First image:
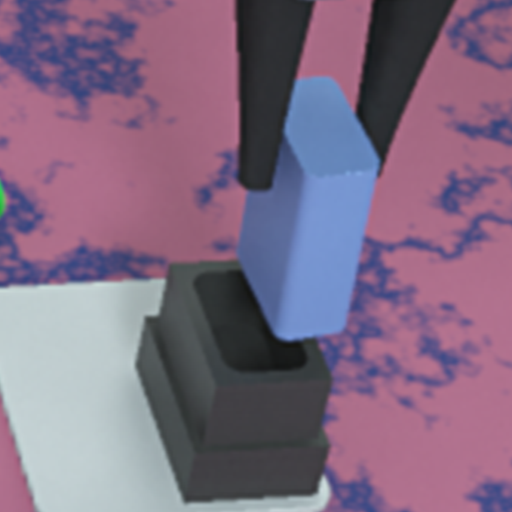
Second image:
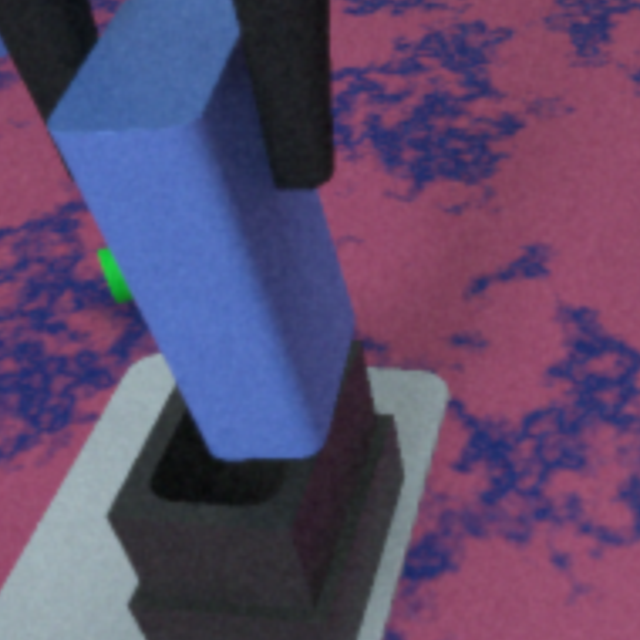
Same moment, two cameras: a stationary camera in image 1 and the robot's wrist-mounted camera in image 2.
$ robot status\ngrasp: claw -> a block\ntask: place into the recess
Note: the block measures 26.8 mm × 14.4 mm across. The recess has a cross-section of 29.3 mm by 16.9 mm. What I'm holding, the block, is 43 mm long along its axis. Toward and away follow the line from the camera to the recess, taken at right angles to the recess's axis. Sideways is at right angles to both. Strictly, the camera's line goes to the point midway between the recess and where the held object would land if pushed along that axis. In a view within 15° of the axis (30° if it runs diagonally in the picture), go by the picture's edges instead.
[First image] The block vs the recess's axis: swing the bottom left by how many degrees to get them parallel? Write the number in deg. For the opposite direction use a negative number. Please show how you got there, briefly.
Bottom at (290, 288)
30 mm back along its center line: (311, 175)
If it were straight, that would be at (318, 170)
The difference has a component of 6.1 px left
At about 5.44 px/mm, that's 6.1 / 5.44 = 1.1 mm
Its top leans asin(1.1 / 30) = 2° that way, so its bottom points right
So: +2
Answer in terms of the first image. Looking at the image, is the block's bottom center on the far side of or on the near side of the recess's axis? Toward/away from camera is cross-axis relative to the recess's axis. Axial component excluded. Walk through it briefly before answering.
The first image: bottom at (290, 288), recess at (249, 320)
The second image: bottom at (286, 379), recess at (242, 421)
Let g be the gap along the axis, d the offset away from the first image's camera, and s the offset to the right in the first image
s ≈ 6.1 mm
In the first image it looks 7.8 mm out along the axis: 0.75 g + 0.66 d = 7.8
In the second image it looks 6.7 mm across the axis (right is positive): 0.82 d + 0.58 s = 6.7
Solving: g = 7.0 mm, d = 3.9 mm
So: far side
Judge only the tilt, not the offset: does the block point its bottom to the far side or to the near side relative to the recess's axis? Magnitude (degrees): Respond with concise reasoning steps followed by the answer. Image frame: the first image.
Bottom at (290, 288)
30 mm back along its center line: (311, 175)
If it were straight, that would be at (318, 170)
The difference has a component of 6.4 px to the near side
At about 3.3 px/mm, that's 6.4 / 3.3 = 1.9 mm
Its top leans asin(1.9 / 30) = 4° that way, so its bottom points to the far side
So: far side, 4°
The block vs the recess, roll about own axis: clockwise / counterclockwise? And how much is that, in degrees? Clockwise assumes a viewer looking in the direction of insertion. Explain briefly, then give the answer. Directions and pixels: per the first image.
Across its bottom, its midline runs from (254, 293) to (325, 282)
Matched to the recess, that would run from (253, 291) to (326, 284)
So it's rolled about 4° counterclockwise
So: counterclockwise, 4°
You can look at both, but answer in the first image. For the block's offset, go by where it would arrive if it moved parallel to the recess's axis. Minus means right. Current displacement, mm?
-6.1 mm
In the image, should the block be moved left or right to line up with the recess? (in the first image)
Left
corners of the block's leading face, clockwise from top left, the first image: (232, 246), (302, 236), (349, 331), (277, 342)
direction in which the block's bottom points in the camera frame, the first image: [0.03, 0.71, 0.70]
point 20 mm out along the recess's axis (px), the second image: (201, 297)
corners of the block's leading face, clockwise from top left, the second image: (255, 311), (359, 308), (321, 457), (204, 460)
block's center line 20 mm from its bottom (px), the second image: (235, 249)
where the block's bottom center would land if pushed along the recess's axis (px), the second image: (297, 420)
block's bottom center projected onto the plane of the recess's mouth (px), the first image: (283, 314)
